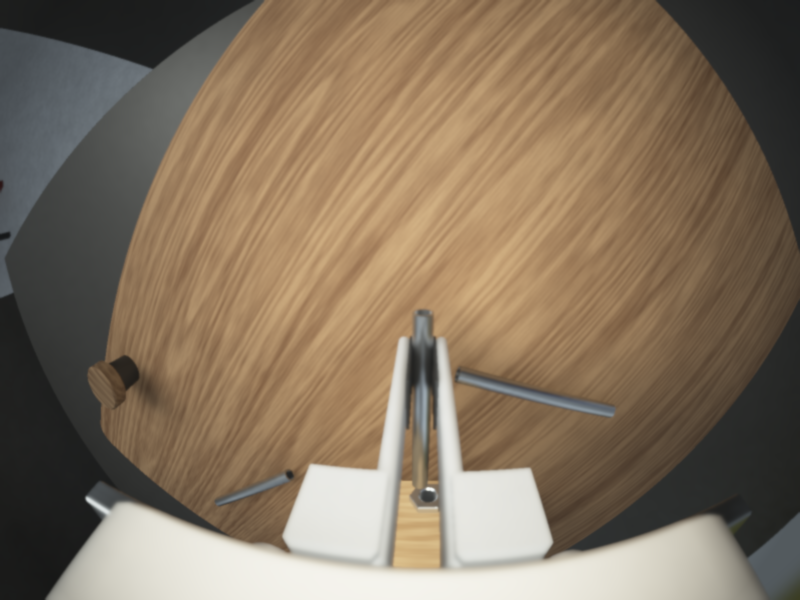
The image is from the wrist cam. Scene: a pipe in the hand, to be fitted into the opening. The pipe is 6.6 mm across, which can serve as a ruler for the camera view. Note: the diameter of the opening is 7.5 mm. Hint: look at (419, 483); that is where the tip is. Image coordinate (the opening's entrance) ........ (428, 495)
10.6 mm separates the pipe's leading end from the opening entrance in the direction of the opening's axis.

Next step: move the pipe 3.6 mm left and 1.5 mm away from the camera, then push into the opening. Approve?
No. That move goes the wrong way. Shift the pipe 3.6 mm right and 1.5 mm away from the camera. Then slide it straight in.
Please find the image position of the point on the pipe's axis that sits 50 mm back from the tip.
(422, 386)
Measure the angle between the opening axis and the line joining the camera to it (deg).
38.2°
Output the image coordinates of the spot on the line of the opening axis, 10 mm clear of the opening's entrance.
(428, 481)
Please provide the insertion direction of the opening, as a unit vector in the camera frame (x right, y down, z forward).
[0.04, 0.96, 0.29]
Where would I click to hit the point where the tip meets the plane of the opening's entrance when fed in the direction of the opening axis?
(419, 497)
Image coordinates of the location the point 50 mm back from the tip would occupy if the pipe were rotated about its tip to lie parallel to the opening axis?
(418, 385)
